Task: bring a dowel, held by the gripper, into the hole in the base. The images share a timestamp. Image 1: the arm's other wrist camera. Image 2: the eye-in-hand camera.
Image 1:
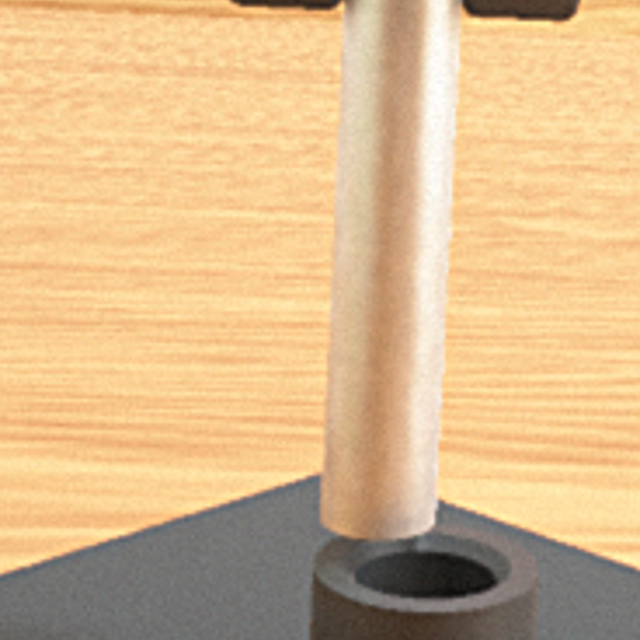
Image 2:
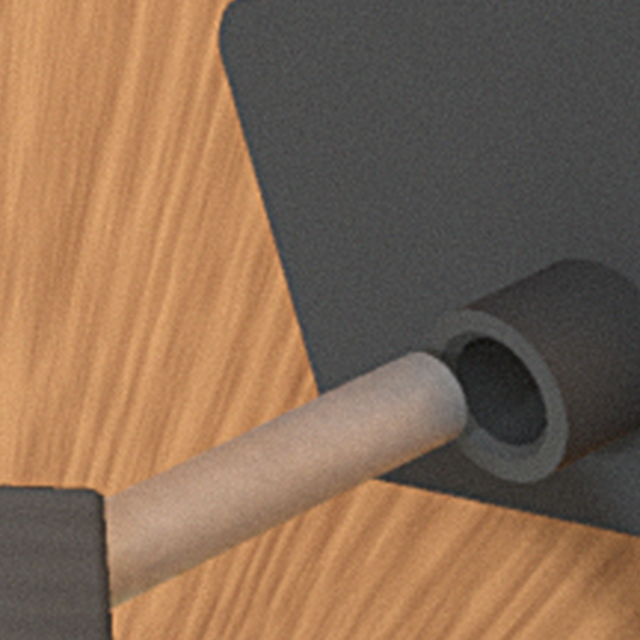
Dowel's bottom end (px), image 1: (377,518)
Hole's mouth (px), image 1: (426,564)
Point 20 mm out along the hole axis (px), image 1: (442,255)
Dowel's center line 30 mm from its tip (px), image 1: (399,63)
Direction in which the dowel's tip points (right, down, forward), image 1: [-0.05, 1.00, 0.07]
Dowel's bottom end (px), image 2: (431,395)
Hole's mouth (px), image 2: (491,396)
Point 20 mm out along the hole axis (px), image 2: (282,500)
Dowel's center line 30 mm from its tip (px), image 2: (117,548)
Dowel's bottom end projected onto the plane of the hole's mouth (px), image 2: (447,388)
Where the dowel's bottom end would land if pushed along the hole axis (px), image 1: (376,543)
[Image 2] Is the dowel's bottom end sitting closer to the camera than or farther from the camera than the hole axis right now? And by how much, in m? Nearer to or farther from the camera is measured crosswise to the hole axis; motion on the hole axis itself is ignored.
Farther, 0.0042 m
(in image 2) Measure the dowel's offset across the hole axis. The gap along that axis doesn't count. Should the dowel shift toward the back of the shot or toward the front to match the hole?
Toward the front
